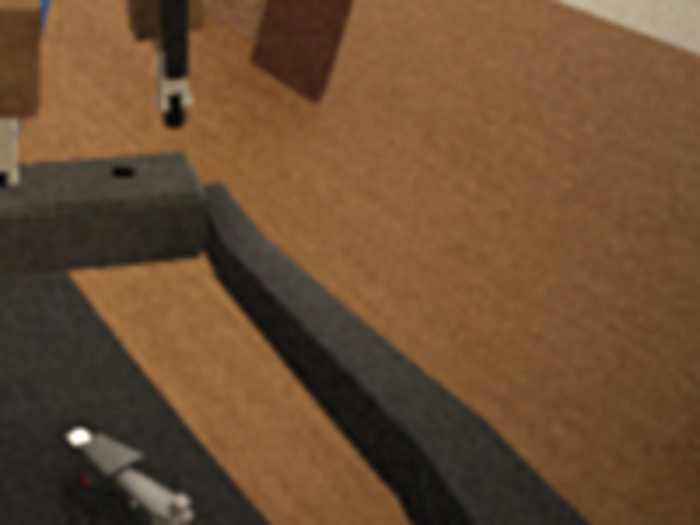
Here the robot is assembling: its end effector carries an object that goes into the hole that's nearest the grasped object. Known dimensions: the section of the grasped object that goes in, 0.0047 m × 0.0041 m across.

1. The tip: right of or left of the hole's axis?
right
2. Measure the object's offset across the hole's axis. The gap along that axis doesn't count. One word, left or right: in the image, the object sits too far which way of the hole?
right
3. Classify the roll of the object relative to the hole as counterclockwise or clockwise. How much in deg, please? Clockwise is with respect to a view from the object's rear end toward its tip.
Can't tell exactly from this view: probably between 32 deg clockwise and 32 deg counterclockwise. A closer look or another angle would help.
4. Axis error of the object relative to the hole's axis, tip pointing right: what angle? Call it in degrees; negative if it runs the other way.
9
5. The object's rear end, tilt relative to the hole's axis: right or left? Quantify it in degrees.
9 deg left
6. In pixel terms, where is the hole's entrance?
[123, 172]
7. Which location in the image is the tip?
[175, 124]
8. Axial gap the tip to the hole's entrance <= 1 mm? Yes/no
no
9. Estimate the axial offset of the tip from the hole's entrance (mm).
11.3
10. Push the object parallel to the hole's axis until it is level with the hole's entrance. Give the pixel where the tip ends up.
[171, 172]
